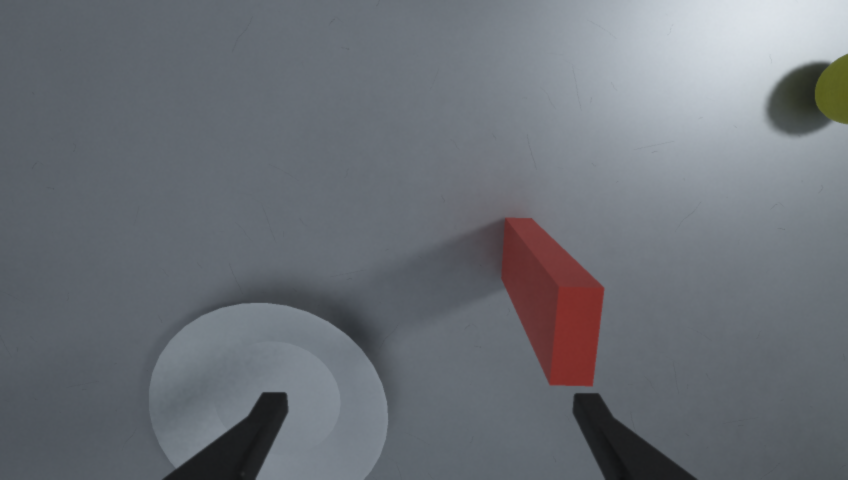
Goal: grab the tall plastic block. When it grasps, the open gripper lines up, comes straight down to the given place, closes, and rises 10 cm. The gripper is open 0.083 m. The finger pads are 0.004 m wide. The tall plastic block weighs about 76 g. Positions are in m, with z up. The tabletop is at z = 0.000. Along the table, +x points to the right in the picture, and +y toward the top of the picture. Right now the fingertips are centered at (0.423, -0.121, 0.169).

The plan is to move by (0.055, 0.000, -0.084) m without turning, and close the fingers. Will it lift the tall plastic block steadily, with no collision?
Yes.

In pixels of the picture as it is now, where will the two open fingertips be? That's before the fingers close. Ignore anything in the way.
(458, 299) and (638, 299)
